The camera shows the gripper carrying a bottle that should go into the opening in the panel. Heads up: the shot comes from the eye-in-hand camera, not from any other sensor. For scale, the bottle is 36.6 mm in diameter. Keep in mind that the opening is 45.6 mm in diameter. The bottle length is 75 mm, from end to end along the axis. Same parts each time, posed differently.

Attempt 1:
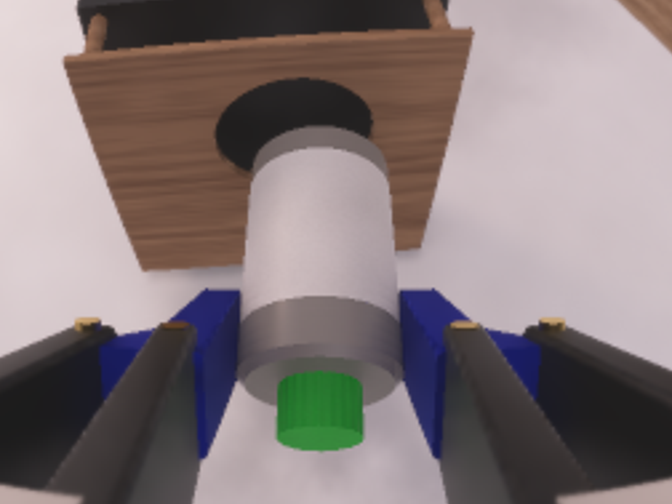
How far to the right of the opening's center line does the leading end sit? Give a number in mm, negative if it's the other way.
5.7
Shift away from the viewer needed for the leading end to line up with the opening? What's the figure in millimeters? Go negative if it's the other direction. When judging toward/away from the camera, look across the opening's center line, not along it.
-1.1
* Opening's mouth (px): [294, 136]
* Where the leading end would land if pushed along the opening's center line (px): [315, 136]

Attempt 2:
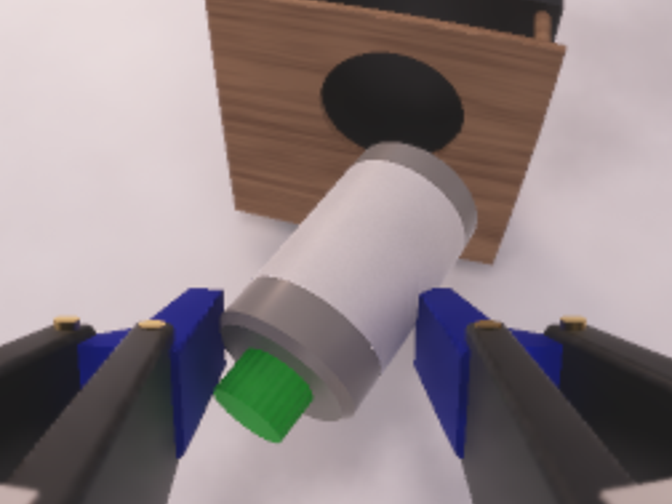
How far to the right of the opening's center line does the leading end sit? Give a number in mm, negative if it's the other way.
13.3
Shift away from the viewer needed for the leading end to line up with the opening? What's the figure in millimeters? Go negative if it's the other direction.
4.3
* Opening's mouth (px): [390, 112]
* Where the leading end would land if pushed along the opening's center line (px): [435, 112]
